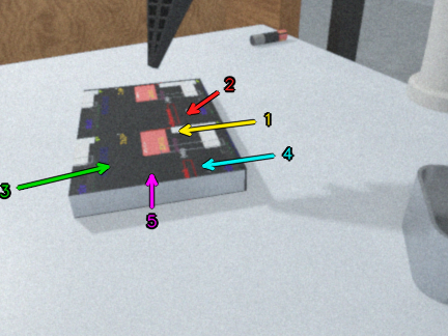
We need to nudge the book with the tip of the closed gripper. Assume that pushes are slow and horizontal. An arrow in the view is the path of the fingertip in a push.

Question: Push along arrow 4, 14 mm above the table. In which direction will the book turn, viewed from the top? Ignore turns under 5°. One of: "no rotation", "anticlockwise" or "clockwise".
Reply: clockwise
